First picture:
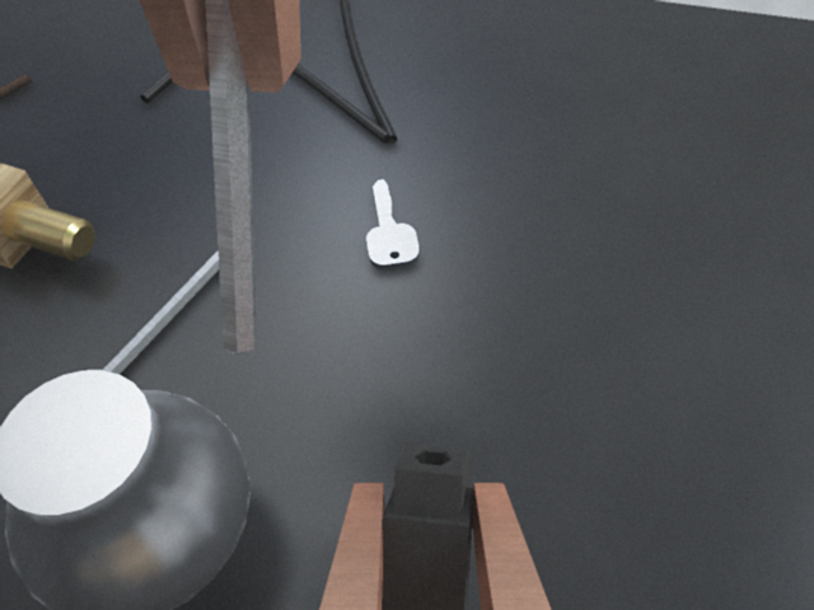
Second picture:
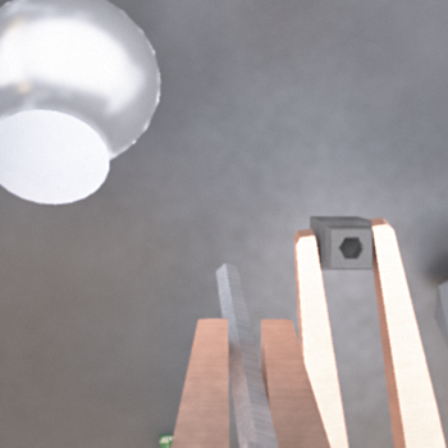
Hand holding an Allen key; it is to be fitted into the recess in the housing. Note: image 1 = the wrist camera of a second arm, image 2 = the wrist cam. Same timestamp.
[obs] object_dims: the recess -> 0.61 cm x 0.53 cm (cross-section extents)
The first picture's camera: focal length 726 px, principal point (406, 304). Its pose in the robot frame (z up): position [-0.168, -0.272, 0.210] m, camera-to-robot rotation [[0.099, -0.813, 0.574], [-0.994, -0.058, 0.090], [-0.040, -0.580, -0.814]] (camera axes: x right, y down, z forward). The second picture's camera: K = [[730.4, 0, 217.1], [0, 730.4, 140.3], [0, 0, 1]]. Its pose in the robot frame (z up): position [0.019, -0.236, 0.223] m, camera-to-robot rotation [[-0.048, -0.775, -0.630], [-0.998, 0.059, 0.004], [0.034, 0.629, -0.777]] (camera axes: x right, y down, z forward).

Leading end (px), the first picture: (240, 347)
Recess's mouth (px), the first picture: (432, 456)
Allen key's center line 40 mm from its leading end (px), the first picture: (229, 88)
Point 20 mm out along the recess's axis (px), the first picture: (438, 340)
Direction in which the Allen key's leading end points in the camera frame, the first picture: [-0.06, 0.91, 0.40]
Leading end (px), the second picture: (227, 274)
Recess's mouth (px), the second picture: (351, 248)
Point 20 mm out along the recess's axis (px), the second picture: (366, 256)
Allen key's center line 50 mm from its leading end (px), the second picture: (245, 372)
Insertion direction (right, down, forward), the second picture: [0.01, 0.05, 1.00]
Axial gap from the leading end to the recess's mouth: 17.5 mm
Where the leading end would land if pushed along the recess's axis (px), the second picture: (227, 265)
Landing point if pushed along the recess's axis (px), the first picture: (241, 448)
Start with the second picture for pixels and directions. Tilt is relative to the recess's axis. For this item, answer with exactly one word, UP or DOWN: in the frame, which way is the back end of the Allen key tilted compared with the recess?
DOWN
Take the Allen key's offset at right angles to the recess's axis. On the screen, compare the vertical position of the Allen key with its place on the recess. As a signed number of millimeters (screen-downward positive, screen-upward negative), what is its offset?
+4.3 mm
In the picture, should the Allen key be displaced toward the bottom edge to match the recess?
No
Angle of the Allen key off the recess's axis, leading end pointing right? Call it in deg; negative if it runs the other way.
-2.9
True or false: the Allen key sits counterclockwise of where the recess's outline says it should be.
False.
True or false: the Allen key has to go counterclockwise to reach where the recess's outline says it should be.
True.
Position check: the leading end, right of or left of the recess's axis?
Left
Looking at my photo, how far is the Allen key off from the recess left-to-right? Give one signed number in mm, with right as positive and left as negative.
-31.3 mm
